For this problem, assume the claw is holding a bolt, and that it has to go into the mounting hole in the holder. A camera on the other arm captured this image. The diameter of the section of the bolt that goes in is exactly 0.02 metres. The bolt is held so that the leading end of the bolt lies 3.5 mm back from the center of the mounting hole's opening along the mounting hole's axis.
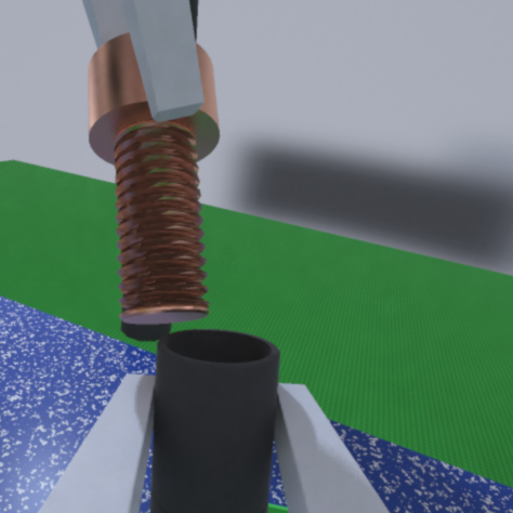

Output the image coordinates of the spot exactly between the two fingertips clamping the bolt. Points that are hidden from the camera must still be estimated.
[159, 133]
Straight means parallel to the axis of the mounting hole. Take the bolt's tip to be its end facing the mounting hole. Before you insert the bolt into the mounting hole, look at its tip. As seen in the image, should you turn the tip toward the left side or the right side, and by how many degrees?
The left side, 7 degrees
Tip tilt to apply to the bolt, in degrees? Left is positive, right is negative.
+7°
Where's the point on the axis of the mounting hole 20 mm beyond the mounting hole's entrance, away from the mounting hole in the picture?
[224, 246]
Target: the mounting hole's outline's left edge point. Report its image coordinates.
[165, 341]
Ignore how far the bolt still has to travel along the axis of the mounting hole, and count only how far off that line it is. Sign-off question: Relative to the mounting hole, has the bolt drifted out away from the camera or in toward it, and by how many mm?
Out away from the camera, 5 mm
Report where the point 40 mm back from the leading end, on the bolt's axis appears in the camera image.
[155, 150]
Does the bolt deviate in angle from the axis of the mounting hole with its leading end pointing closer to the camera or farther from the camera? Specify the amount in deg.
Closer, 21 deg
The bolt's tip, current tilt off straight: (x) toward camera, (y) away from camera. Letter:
x
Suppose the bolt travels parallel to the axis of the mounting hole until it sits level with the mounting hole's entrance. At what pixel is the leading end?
[164, 334]
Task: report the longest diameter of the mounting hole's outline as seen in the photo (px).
107 px
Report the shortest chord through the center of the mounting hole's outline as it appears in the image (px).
32 px
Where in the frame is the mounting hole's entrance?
[218, 344]
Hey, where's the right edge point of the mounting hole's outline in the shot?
[271, 347]
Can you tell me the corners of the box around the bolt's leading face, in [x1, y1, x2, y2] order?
[122, 312, 207, 324]
